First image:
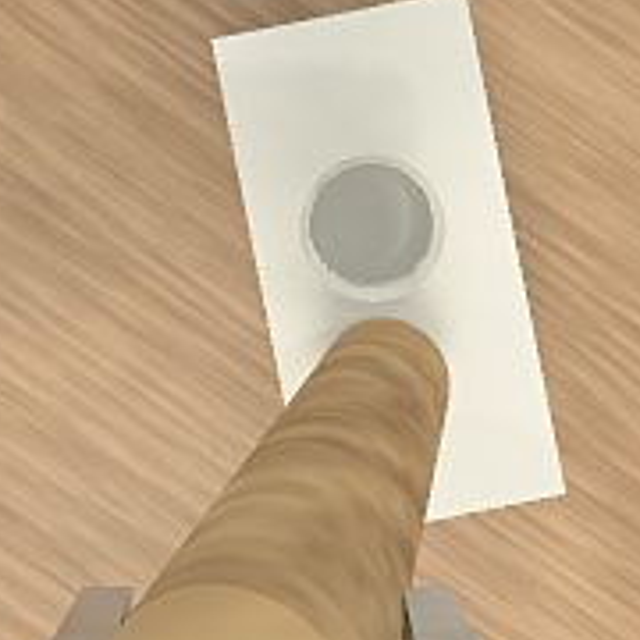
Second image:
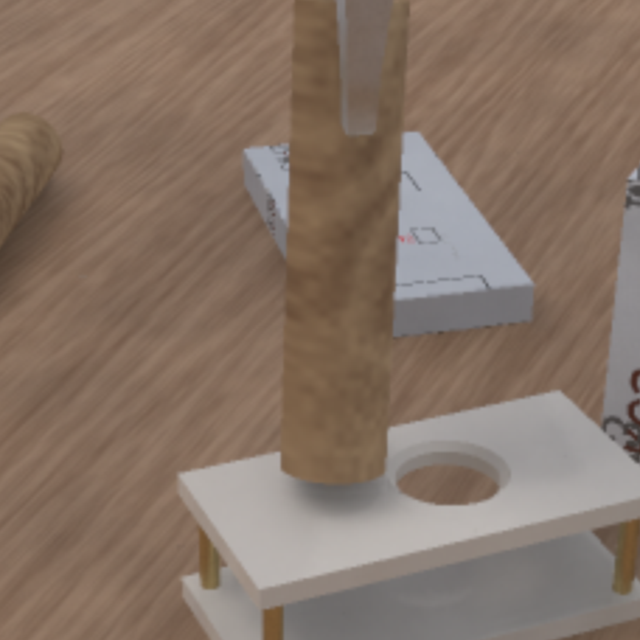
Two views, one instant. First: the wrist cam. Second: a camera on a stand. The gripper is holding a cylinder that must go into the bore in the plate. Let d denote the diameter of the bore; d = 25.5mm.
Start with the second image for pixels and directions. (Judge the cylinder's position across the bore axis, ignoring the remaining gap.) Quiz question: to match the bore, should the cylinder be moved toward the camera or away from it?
Away from it

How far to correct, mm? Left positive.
-27.3 mm

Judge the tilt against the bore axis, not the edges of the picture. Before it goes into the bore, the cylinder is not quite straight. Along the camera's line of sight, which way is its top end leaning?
Away from the camera

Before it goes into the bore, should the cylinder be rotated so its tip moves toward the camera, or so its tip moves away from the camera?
It should be rotated so its tip moves away from the camera.
